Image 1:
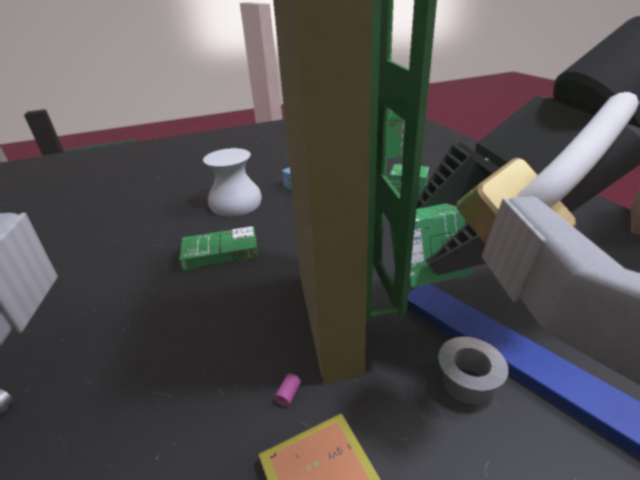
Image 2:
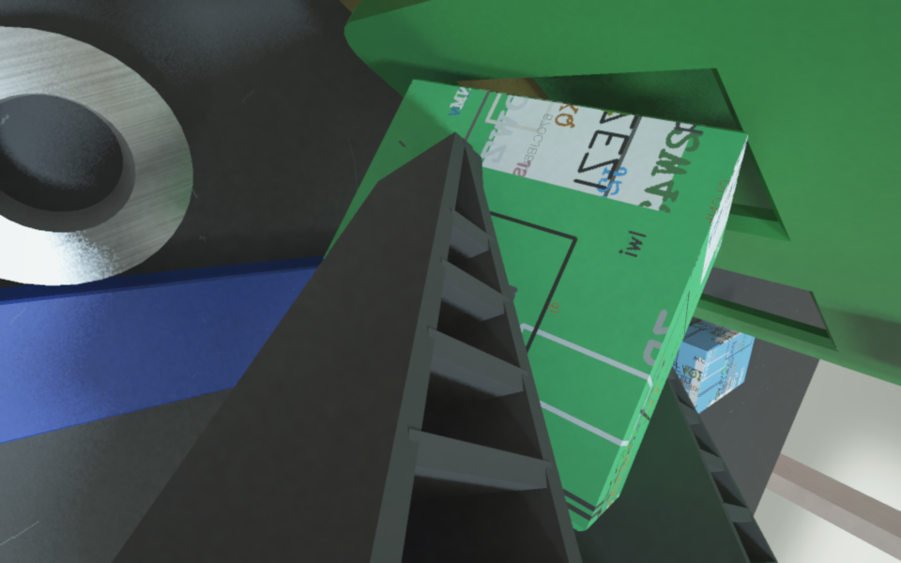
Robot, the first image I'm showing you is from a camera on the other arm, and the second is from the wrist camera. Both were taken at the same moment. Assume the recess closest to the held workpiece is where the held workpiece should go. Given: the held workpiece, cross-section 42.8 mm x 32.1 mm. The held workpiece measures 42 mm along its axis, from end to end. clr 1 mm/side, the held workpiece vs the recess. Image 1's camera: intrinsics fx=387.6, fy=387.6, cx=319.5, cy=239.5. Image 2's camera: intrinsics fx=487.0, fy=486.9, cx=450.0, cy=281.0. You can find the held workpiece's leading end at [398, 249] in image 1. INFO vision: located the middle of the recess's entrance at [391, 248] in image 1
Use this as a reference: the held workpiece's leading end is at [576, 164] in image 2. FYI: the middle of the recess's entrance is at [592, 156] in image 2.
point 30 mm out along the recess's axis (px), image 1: [433, 242]
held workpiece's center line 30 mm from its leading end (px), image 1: [441, 241]
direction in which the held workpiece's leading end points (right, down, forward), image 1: [-0.98, 0.19, -0.07]
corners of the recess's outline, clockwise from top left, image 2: [436, 90], [701, 82], [773, 233], [542, 191]
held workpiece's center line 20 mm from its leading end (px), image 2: [521, 284]
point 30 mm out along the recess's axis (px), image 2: [505, 327]
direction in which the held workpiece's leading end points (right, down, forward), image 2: [0.42, -0.90, 0.10]
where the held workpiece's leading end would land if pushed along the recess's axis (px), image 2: [586, 143]
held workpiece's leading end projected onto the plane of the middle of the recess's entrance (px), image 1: [393, 250]
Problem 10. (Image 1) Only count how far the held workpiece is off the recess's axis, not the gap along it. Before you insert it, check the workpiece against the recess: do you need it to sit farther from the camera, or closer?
Farther
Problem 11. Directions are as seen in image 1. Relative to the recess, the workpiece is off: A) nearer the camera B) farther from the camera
A
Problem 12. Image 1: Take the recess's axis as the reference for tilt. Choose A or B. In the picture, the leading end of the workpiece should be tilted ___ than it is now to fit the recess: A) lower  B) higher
B
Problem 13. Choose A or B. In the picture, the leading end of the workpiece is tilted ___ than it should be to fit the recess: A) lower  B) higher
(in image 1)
A
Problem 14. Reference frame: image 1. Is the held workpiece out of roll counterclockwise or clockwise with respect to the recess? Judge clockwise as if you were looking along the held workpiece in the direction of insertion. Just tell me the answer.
clockwise
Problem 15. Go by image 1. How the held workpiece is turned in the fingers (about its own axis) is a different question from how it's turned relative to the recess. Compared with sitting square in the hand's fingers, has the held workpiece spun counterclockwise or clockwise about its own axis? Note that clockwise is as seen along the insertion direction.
clockwise
